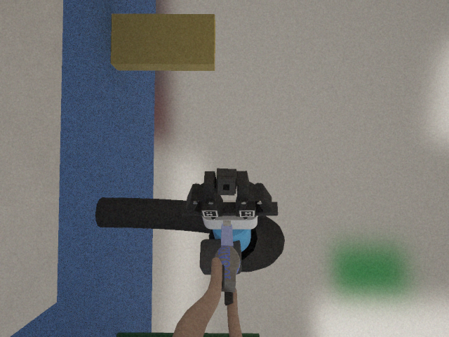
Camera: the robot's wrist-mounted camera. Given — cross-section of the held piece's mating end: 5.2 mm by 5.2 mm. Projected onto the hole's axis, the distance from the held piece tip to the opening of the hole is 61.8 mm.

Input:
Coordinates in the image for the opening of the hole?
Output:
[226, 187]

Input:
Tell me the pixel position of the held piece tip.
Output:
[226, 223]

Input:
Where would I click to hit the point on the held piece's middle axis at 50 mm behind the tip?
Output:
[227, 267]

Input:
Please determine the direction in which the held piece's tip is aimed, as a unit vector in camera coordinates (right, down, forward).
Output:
[0.00, -0.34, 0.94]

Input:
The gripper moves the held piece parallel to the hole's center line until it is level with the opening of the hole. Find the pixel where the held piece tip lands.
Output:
[226, 188]

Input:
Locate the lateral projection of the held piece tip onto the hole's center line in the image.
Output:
[226, 221]

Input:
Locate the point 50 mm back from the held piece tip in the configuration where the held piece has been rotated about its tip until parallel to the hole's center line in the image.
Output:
[227, 267]

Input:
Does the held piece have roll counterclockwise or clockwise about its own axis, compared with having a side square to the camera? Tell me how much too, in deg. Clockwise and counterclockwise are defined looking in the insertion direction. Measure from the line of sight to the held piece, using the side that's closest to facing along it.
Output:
Can't tell exactly from this view: probably between 11.0° clockwise and 32.0° counterclockwise. I'd look again from closer, or from another side.

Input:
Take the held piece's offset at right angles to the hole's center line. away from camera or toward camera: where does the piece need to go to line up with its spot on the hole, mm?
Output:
toward camera, 1.5 mm

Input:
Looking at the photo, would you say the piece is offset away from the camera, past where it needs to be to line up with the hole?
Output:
Yes

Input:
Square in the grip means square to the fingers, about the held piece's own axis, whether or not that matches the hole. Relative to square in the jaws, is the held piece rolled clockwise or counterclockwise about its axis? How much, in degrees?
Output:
Can't tell exactly from this view: probably between 63.0° clockwise and 20.0° clockwise. A closer look or another angle would help.

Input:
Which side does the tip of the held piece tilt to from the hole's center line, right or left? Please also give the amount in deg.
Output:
0.0°

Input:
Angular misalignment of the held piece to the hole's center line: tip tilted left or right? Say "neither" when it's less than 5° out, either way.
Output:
neither

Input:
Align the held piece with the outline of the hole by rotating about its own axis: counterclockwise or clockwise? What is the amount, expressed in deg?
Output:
Can't tell exactly from this view: probably between 14.0° clockwise and 28.0° counterclockwise. A closer look or another angle would help.
